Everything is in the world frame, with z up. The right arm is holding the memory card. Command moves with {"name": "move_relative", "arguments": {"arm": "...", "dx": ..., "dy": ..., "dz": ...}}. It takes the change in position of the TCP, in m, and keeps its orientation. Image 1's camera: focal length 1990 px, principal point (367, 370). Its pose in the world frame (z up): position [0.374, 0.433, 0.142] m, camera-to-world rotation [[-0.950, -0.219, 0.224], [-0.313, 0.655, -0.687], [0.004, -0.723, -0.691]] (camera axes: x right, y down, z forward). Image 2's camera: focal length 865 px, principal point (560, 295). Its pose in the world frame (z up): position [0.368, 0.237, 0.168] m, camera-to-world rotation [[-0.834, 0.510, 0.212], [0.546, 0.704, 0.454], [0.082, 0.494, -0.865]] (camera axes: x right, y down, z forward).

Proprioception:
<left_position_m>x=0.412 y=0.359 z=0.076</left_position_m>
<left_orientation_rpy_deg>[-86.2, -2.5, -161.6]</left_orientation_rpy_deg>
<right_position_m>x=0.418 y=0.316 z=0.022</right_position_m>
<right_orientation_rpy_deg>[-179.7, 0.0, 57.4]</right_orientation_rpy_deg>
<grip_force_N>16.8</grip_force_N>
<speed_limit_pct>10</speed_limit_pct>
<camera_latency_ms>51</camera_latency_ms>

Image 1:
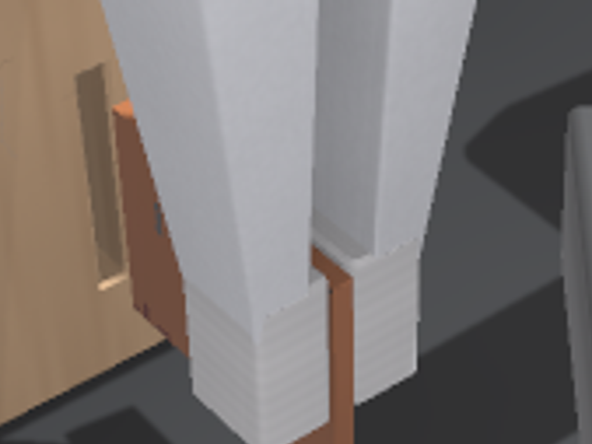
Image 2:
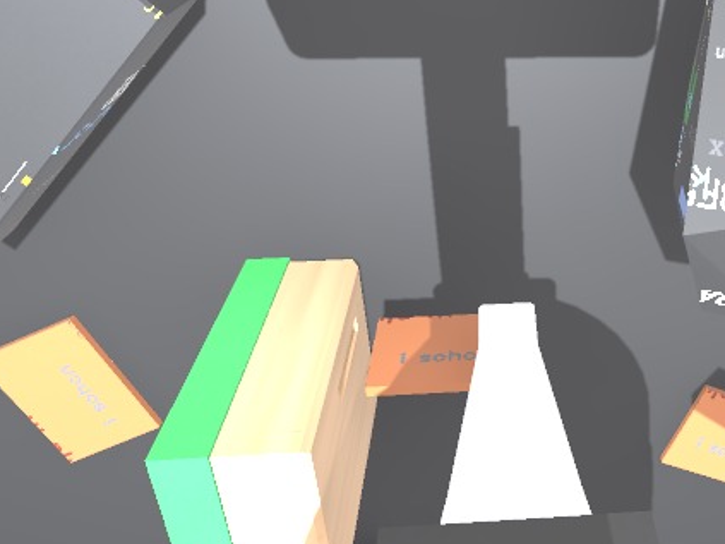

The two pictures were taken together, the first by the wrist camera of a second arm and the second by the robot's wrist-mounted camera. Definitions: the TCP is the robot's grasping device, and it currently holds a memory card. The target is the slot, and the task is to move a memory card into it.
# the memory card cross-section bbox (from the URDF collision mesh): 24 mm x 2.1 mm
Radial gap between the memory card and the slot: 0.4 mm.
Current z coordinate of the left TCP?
0.076
